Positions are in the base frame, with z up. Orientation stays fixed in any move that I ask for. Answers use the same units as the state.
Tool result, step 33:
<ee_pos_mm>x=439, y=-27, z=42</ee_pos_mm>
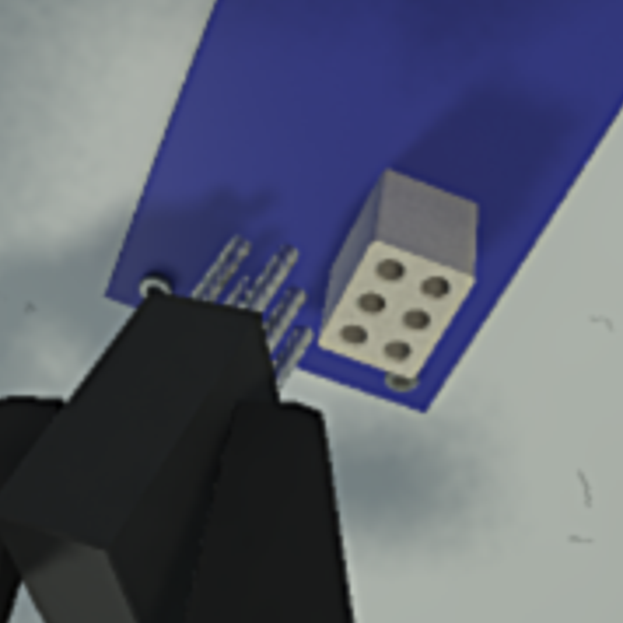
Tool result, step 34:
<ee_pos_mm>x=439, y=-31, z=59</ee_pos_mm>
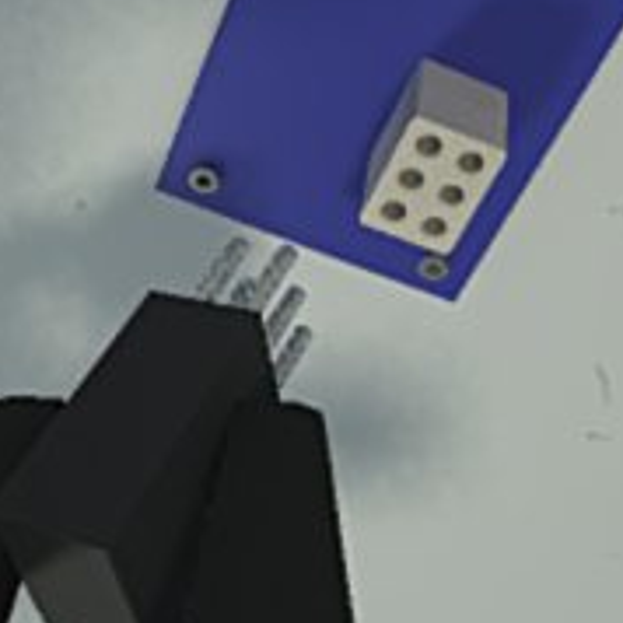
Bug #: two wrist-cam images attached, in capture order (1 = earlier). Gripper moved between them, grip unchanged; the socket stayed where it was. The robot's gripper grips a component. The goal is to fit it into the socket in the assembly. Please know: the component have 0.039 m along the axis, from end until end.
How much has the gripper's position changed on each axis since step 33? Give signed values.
x=0, y=-4, z=17

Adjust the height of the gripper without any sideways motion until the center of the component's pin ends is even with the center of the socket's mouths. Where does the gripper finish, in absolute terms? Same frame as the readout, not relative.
x=439, y=-31, z=36

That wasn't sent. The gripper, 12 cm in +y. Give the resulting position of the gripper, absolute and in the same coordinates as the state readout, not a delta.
x=439, y=89, z=59
